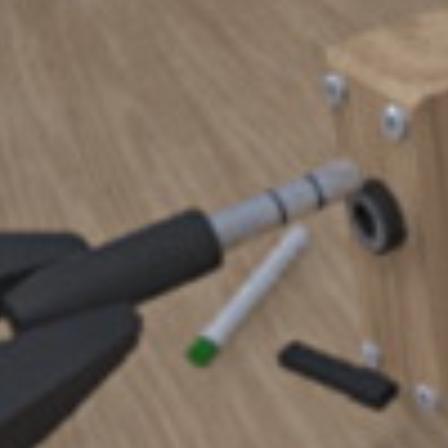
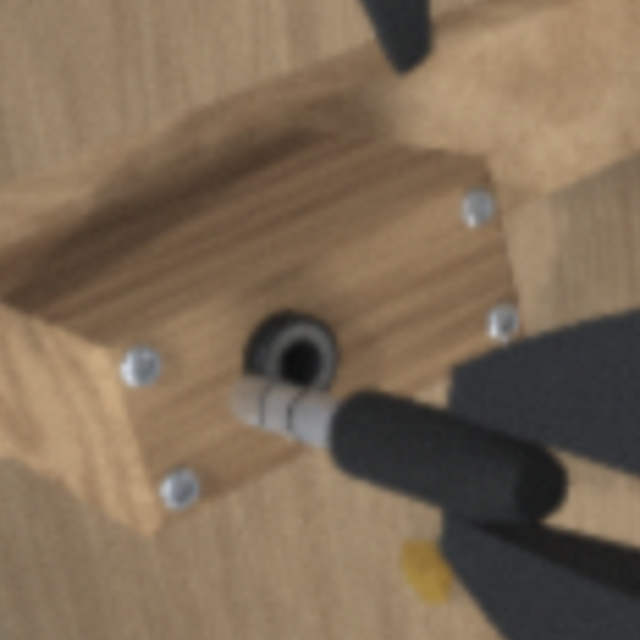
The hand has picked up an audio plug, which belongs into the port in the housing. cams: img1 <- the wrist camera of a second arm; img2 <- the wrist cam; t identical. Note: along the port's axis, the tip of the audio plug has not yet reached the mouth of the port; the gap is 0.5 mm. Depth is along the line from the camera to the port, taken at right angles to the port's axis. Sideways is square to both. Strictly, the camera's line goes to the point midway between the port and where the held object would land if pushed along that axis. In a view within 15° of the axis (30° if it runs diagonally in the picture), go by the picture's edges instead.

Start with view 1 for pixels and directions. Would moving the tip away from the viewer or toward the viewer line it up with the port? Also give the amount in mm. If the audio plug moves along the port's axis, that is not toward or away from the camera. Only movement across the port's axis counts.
Away, 4.4 mm

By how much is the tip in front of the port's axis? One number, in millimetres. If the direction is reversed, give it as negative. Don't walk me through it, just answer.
4.4

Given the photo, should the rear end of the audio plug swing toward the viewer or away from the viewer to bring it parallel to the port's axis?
Away

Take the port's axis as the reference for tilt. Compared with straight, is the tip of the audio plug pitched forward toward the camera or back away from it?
The tip is pitched back away from the camera.

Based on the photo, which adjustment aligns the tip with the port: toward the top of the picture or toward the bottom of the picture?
Down

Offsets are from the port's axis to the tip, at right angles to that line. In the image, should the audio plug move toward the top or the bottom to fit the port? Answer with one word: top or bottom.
bottom
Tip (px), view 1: x=355, y=174
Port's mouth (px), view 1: x=365, y=221
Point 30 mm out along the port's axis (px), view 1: x=211, y=288
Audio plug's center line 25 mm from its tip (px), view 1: x=231, y=227
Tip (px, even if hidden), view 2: x=247, y=396
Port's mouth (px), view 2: x=300, y=364
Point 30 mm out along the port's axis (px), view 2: x=438, y=412
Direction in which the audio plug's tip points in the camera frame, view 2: [-0.60, -0.05, 0.80]
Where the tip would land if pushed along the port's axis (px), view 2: x=245, y=396
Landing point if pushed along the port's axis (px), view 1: x=357, y=173
